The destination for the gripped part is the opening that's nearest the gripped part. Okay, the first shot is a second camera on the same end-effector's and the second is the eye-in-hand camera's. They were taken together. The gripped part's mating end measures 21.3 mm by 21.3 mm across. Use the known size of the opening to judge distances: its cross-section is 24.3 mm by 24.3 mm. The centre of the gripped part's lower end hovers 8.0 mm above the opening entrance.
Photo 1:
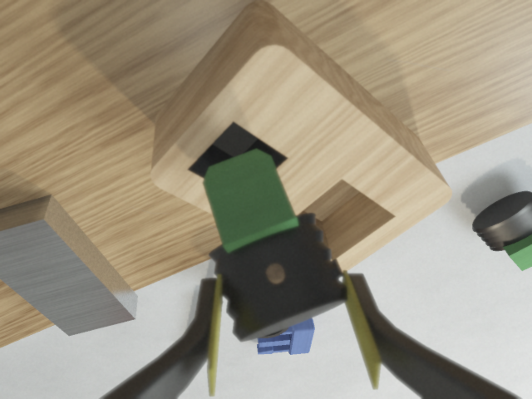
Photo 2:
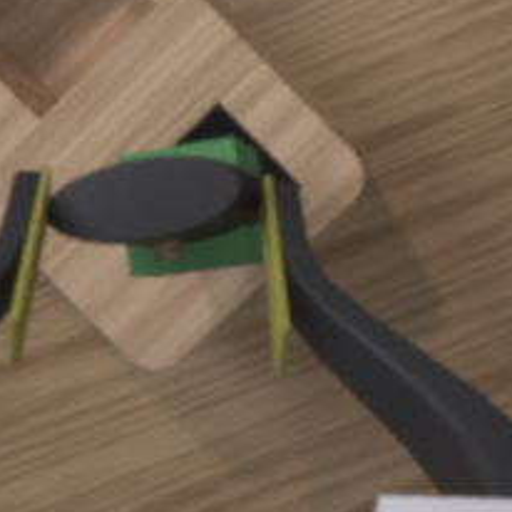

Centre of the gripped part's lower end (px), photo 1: (237, 169)
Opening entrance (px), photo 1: (238, 163)
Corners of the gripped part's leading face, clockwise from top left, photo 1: (209, 167), (256, 148), (264, 172), (221, 188)
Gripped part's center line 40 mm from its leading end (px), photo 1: (281, 286)
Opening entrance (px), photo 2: (217, 184)
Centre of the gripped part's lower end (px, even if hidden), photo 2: (217, 214)
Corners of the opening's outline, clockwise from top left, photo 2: (133, 182), (218, 101), (302, 185), (216, 264)
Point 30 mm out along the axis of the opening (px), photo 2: (210, 226)
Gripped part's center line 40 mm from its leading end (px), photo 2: (159, 202)
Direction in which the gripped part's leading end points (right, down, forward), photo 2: [0.24, 0.18, 0.95]
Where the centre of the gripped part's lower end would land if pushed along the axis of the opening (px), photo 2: (219, 203)
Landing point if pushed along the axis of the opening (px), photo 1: (235, 154)
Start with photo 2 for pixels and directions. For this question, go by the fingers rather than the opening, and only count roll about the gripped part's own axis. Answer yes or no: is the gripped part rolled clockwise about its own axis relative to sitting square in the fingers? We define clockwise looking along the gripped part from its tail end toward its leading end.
No
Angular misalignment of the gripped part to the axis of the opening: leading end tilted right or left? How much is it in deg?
Right, 11.3°
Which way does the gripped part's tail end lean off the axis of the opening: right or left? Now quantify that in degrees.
Left, 11.3°
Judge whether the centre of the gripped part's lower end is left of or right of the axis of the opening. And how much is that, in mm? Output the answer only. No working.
Right, 0.3 mm
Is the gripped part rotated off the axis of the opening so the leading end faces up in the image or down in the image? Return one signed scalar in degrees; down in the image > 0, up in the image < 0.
18.1
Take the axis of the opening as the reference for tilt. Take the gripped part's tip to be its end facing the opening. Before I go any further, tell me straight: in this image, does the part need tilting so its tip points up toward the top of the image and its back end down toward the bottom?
Yes
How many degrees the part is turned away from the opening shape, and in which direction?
34.3° clockwise
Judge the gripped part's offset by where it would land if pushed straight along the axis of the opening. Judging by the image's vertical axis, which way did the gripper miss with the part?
Down
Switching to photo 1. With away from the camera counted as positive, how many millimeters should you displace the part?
4.2 mm
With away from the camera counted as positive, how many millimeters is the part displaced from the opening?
-4.2 mm
